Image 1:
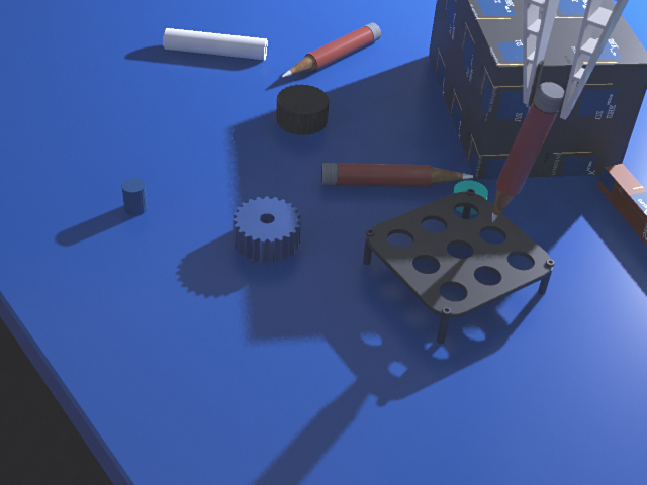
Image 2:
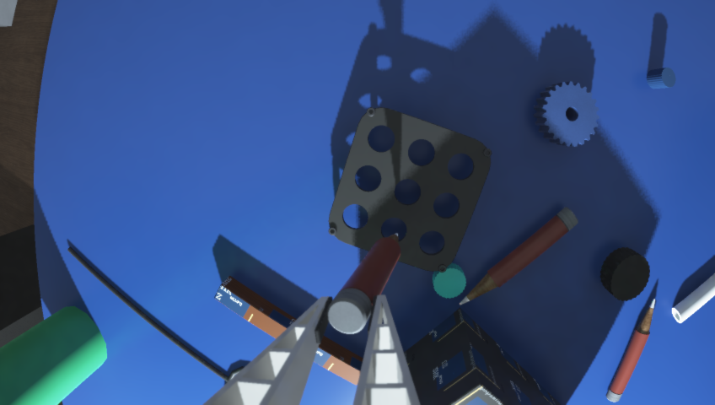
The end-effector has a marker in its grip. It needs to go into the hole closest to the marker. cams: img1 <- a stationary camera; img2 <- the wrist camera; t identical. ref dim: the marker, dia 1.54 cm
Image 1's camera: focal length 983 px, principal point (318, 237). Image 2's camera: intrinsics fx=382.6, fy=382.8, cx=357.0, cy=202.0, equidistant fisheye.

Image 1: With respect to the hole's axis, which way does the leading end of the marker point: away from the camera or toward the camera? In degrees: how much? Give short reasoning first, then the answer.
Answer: If it were straight, the marker would be seen about 50° from end-on
It's seen about 47° from end-on
Its back end leans 50 - 47 = 3° toward the camera, so its leading end points away from the camera
Final answer: Away, 3°

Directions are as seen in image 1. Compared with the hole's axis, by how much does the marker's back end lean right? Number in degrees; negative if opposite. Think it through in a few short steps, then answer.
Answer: Leading end at (492, 221)
50 mm back along its center line: (518, 164)
If it were straight, that would be at (507, 158)
The difference has a component of 12.6 px right
At about 1.72 px/mm, that's 12.6 / 1.72 = 7.3 mm
Its back end leans asin(7.3 / 50) = 8° that way, so its leading end points left
Final answer: 8

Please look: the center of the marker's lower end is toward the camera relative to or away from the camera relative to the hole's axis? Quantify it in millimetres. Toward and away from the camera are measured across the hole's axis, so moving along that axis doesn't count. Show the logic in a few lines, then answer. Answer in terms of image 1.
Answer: Image 1: leading end at (492, 221), hole at (492, 235)
Image 2: leading end at (396, 234), hole at (393, 230)
Let g be the gap along the axis, d the offset away from image 1's camera, and s the offset to the right in image 1
s ≈ -2.2 mm
In image 1 it looks 8.5 mm out along the axis: 0.76 g + 0.66 d = 8.5
In image 2 it looks 2.3 mm out along the axis: 0.28 g + 0.86 d + 0.44 s = 2.3
Solving: g = 11.0 mm, d = 0.2 mm
Final answer: Away, 0.2 mm
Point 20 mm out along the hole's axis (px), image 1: (498, 211)
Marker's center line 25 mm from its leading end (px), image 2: (389, 247)
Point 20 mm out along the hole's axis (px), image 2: (393, 239)
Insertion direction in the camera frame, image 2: [0.12, -0.21, 0.97]
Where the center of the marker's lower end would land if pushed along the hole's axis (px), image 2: (397, 229)
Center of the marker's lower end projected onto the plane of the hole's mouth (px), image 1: (489, 234)

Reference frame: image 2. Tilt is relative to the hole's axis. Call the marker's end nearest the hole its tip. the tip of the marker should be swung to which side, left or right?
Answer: left

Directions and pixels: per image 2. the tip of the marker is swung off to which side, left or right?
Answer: right
